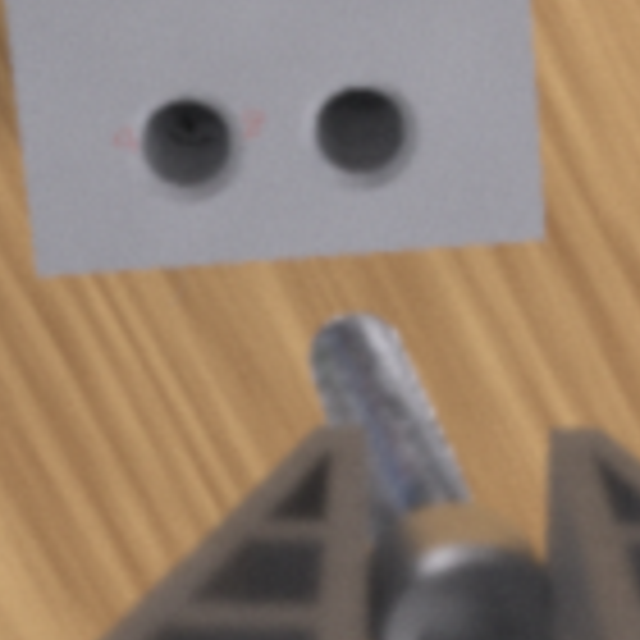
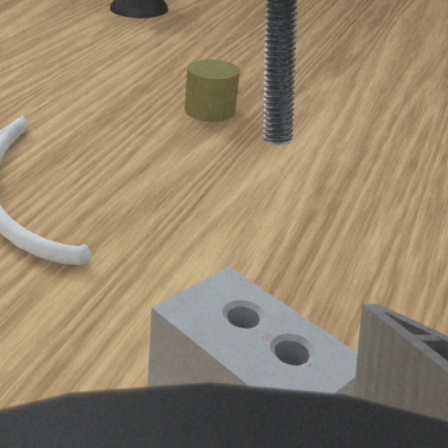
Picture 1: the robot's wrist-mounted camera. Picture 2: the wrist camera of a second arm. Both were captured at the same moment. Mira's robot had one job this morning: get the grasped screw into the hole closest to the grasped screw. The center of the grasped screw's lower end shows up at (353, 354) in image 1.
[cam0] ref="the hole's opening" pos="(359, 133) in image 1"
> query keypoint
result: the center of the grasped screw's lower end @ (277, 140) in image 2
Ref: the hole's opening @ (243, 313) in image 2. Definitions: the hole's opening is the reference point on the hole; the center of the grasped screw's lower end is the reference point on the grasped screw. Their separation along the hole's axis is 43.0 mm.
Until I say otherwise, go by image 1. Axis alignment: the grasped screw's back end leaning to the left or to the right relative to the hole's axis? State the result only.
Right
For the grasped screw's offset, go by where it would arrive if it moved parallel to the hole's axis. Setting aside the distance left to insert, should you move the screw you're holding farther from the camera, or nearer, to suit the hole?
Nearer
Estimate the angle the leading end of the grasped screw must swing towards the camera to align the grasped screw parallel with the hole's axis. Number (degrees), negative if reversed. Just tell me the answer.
-1
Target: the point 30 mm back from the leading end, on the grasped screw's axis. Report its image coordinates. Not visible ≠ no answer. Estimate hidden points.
(441, 570)
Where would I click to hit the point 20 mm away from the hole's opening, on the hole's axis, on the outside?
(356, 204)
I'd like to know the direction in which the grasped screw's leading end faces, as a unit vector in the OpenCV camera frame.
[-0.17, -0.23, 0.96]
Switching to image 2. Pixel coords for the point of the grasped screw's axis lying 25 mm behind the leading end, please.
(281, 11)
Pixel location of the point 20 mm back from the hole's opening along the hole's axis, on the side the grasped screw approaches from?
(253, 241)
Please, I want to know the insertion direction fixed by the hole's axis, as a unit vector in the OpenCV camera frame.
[-0.02, 0.86, 0.51]
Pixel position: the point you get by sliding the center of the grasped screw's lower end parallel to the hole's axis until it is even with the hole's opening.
(253, 309)
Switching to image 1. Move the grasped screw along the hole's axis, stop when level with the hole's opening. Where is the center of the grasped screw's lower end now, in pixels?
(360, 169)
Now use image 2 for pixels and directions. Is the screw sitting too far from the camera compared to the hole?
Yes
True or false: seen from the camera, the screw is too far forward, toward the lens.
False
